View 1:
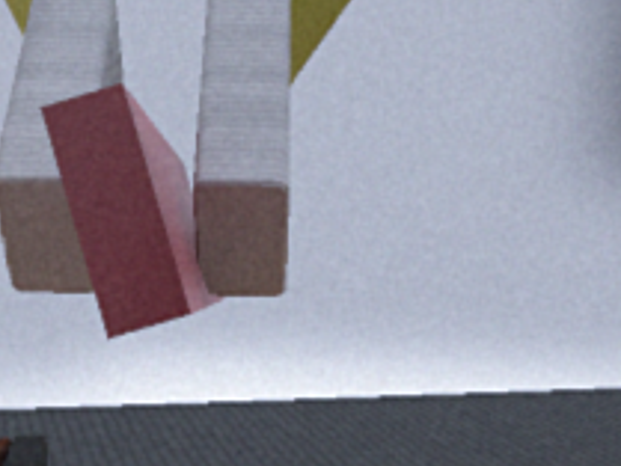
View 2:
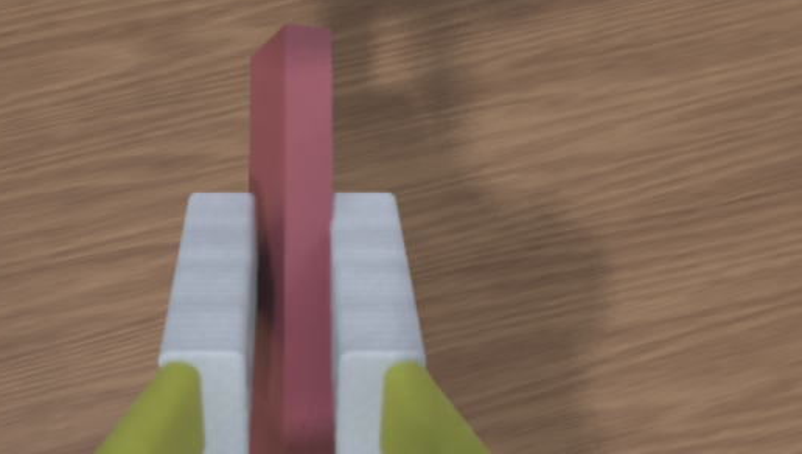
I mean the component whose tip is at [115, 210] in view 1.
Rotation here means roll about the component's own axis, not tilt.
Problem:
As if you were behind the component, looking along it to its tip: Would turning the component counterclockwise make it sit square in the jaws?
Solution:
yes
